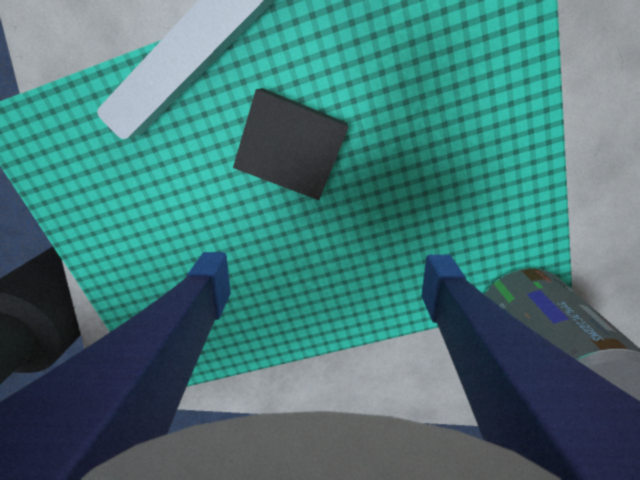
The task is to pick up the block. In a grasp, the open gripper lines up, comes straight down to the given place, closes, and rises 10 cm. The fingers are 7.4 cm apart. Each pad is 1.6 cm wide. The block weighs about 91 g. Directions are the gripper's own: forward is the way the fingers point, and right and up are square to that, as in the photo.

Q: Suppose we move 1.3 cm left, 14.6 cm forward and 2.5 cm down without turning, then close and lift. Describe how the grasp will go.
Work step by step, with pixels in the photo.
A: Open fingertips: [261, 209] and [358, 210]
Their height above the table: 1.3 cm
Way in: clear.
Between the pads: nothing. They close 0.5 cm to the side of it.
Answer: The fingers miss it, and close on air.

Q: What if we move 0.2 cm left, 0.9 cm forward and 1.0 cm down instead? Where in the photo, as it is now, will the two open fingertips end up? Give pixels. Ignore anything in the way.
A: [232, 283] and [411, 285]

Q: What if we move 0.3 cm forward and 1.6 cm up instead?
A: [226, 232] and [426, 234]

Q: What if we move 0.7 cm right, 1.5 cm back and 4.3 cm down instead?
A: [248, 387] and [438, 390]

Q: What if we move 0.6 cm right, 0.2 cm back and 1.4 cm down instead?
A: [246, 307] and [435, 309]

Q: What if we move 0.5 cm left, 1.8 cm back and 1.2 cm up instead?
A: [197, 269] and [425, 271]

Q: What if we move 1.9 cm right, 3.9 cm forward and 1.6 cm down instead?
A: [288, 265] and [439, 267]

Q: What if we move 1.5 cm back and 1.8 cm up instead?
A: [212, 247] and [440, 250]

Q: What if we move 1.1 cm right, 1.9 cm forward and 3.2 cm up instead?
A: [260, 179] and [448, 180]
